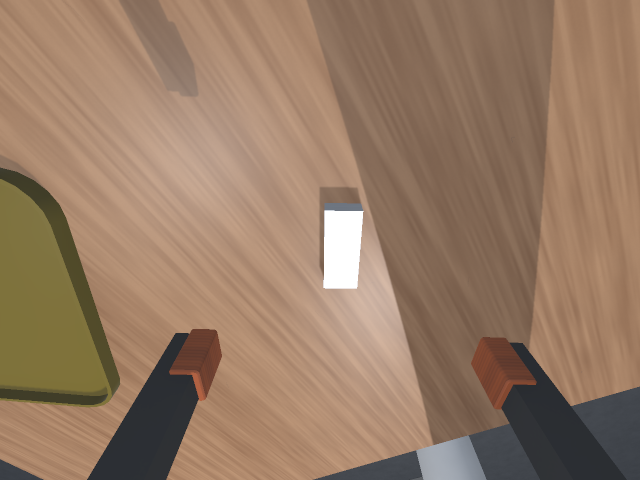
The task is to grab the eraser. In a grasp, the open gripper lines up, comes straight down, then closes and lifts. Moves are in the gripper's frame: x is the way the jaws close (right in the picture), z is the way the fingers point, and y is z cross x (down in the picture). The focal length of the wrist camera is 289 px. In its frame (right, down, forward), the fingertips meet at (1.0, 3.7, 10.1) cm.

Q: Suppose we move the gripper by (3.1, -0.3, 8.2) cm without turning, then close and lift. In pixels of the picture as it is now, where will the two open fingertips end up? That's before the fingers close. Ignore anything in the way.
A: (315, 232) and (465, 236)

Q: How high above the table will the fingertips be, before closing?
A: 1.1 cm

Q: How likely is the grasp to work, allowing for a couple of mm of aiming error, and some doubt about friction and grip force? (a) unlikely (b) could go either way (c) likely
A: b
